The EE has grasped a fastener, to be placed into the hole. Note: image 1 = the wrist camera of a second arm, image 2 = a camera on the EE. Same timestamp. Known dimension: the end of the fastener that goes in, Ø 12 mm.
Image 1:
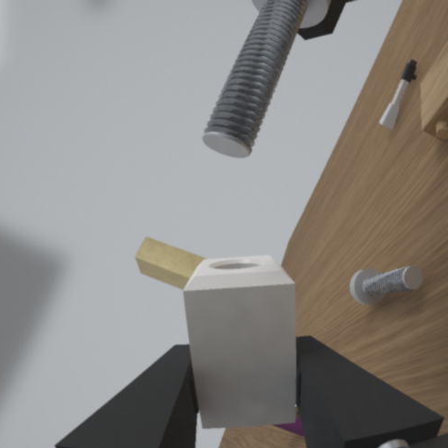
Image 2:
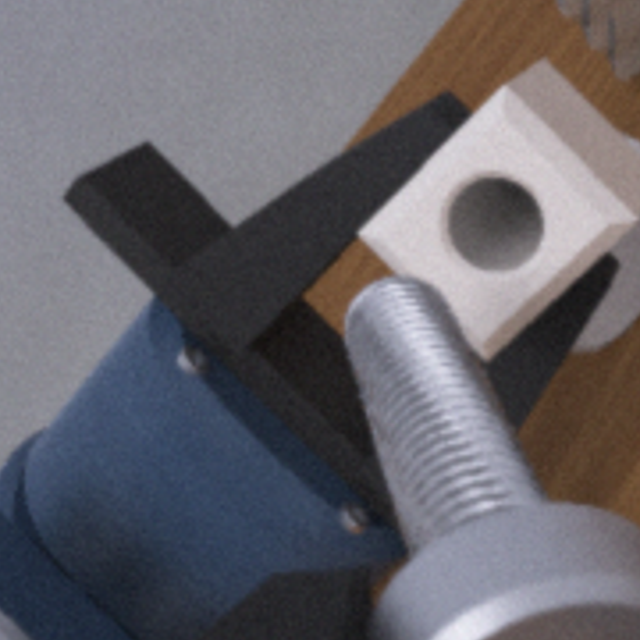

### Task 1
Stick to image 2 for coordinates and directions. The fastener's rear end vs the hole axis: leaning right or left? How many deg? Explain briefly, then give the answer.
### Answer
Tip at [398, 325]
50 mm back along its center line: [518, 620]
If it were straight, that would be at [224, 543]
The difference has a component of 273.3 px right
At about 13.91 px/mm, that's 273.3 / 13.91 = 19.6 mm
Its rear end leans asin(19.6 / 50) = 23° that way, so its tip points left
Answer: 23° right
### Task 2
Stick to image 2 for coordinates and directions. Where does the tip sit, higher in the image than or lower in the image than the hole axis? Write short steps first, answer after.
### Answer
Tip at [398, 325], hole at [494, 226]
Gap along the axis ≈ 27.8 mm
Pushed straight in, it lands at [451, 259]
Its miss has a component of 33.3 px down in the image
Scale that way ≈ 7.78 px/mm
Offset = 33.3 / 7.78 = 4.3 mm
Answer: lower
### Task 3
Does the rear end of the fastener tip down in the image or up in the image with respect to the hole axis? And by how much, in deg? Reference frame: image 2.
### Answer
8° down
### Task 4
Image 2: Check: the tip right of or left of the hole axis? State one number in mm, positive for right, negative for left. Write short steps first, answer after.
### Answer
Tip at [398, 325], hole at [494, 226]
Gap along the axis ≈ 27.8 mm
Pushed straight in, it lands at [451, 259]
Its miss has a component of 43.0 px left
Scale that way ≈ 7.87 px/mm
Offset = 43.0 / 7.87 = 5.5 mm
Answer: -5.5
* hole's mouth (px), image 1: [236, 263]
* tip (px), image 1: [225, 147]
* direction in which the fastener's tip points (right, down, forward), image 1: [-0.31, 0.95, 0.01]
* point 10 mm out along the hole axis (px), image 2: [479, 246]
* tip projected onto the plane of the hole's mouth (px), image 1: [233, 269]
